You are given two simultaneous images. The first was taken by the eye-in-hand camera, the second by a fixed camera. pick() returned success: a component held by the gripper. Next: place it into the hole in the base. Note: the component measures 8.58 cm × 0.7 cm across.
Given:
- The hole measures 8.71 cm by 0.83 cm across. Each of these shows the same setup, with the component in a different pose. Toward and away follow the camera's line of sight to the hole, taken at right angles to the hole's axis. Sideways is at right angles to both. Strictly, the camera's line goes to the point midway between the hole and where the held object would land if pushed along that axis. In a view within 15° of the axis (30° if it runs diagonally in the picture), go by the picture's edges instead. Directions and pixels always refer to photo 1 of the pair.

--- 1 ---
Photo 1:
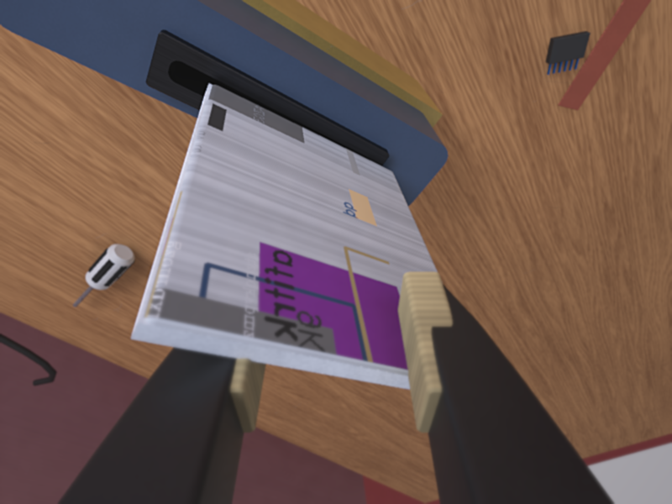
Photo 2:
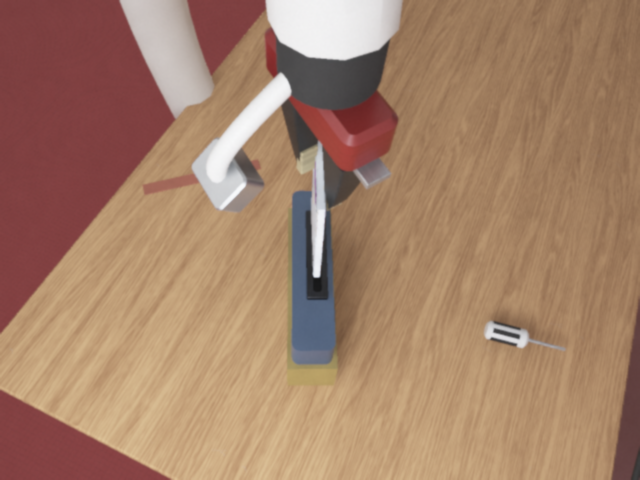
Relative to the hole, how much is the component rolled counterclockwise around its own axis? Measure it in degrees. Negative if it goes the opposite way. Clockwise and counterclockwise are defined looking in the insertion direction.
0

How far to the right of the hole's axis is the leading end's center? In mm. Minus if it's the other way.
12.2

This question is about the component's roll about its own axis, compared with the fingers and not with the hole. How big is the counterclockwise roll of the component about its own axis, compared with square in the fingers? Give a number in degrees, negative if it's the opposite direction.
-31

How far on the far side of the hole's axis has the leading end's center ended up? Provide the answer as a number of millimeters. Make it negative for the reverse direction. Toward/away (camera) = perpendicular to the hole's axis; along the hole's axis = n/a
5.8
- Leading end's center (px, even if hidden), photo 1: (309, 139)
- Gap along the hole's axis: 2.5 mm

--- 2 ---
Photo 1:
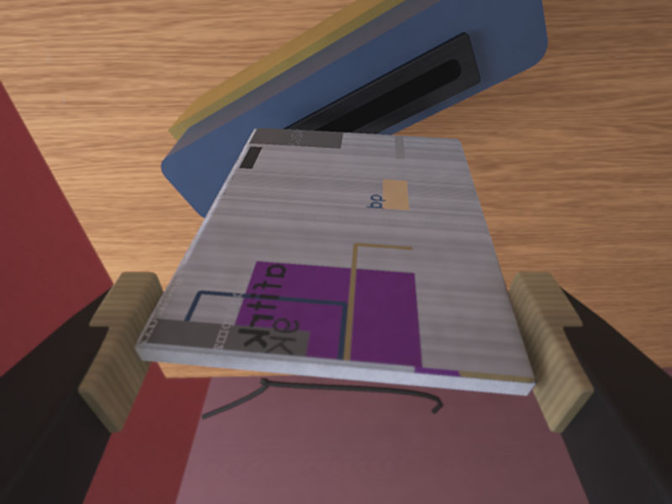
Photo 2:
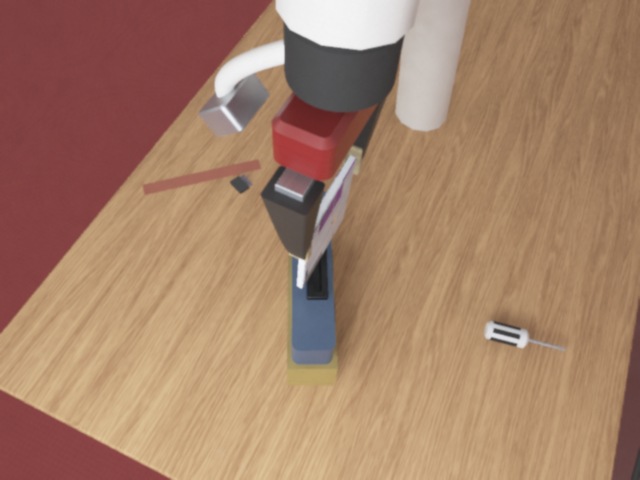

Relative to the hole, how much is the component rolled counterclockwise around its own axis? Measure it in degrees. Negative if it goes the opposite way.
-29

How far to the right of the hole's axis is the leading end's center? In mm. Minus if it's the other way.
-3.8

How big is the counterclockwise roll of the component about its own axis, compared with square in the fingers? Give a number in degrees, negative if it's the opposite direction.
-1

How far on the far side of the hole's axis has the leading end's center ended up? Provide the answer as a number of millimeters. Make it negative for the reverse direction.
4.9
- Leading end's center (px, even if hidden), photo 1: (356, 140)
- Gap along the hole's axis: 12.6 mm

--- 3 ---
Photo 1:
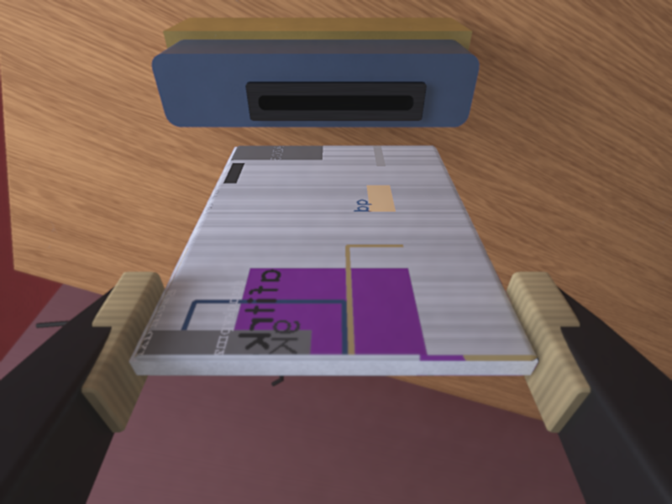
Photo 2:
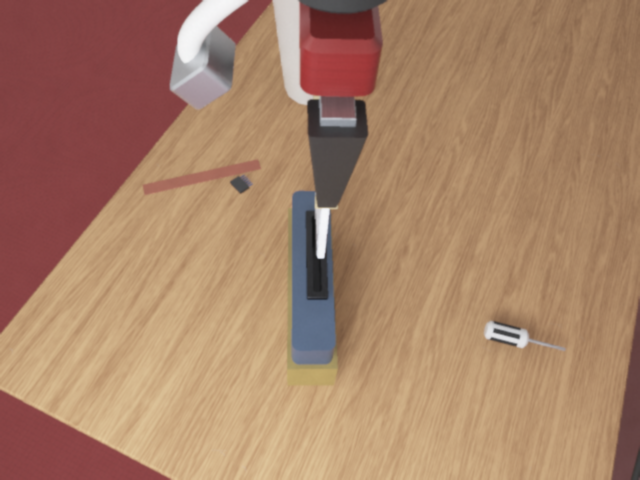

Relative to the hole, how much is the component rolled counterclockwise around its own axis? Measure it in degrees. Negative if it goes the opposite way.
0

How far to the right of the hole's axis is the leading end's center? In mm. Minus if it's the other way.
0.0

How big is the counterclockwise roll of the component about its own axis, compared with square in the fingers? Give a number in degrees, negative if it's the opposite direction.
0

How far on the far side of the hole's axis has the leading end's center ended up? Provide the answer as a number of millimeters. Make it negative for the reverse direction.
0.0
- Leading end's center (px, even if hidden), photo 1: (336, 152)
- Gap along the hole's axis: 64.9 mm

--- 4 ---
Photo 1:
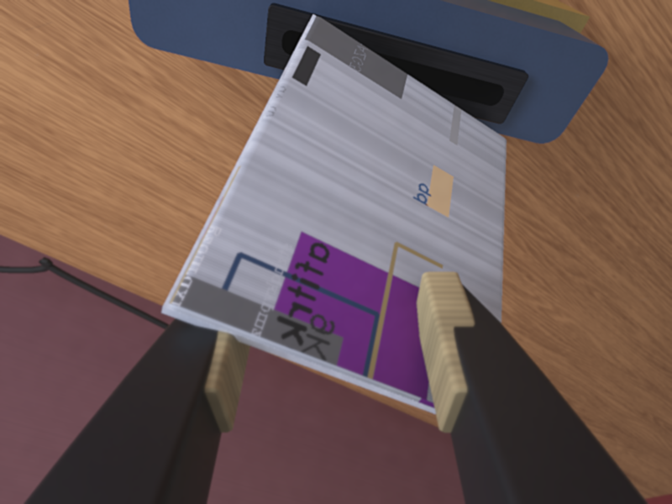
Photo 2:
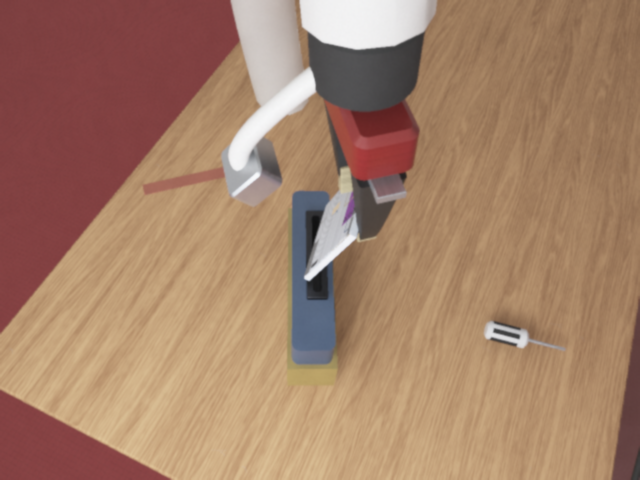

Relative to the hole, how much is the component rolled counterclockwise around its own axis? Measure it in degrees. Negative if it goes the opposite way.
-16

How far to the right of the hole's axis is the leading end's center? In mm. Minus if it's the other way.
4.9

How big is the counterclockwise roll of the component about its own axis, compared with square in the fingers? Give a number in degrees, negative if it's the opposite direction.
-26

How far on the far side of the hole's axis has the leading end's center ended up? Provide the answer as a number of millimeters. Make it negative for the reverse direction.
5.3
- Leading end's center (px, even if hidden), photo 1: (414, 88)
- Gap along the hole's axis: 9.4 mm

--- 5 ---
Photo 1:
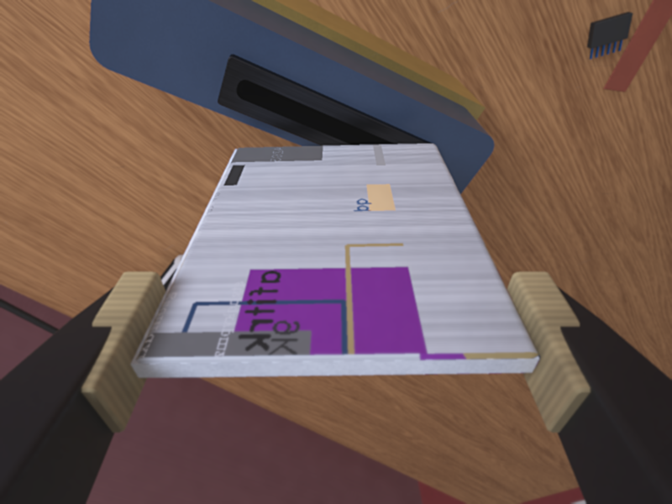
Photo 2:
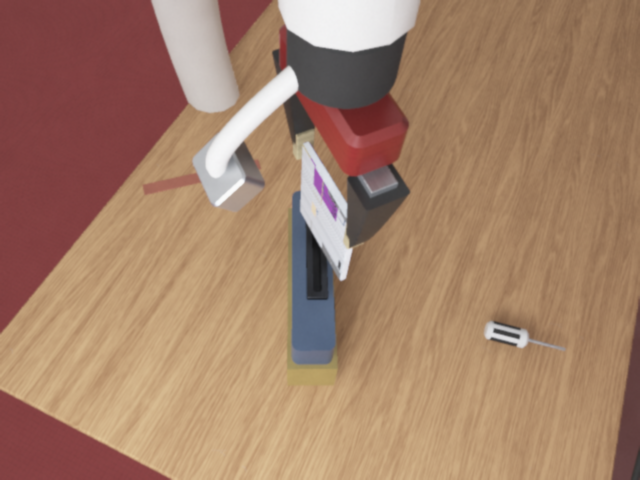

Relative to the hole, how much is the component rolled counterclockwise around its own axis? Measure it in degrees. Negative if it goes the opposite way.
26

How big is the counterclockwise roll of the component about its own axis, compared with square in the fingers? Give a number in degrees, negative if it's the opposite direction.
1

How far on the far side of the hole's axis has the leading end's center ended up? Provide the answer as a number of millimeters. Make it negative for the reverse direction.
5.6
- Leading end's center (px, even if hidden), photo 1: (336, 152)
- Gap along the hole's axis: 13.2 mm

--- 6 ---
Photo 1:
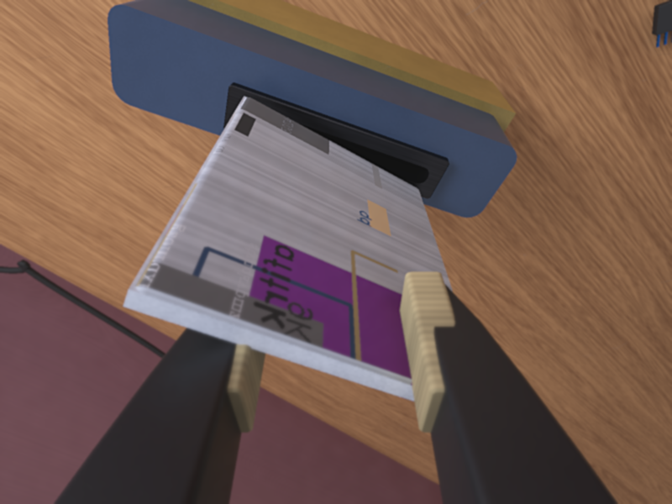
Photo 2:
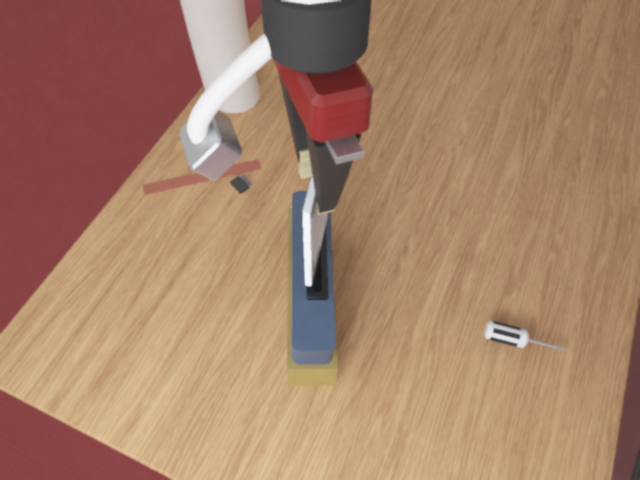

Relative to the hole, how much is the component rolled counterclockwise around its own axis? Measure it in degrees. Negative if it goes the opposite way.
-12

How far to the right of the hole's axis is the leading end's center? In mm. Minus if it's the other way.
0.6

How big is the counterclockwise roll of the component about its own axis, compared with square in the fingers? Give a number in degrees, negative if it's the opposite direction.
-30

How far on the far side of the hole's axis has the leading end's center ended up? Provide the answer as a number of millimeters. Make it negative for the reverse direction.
0.1
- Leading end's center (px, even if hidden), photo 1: (336, 152)
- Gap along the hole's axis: 5.6 mm
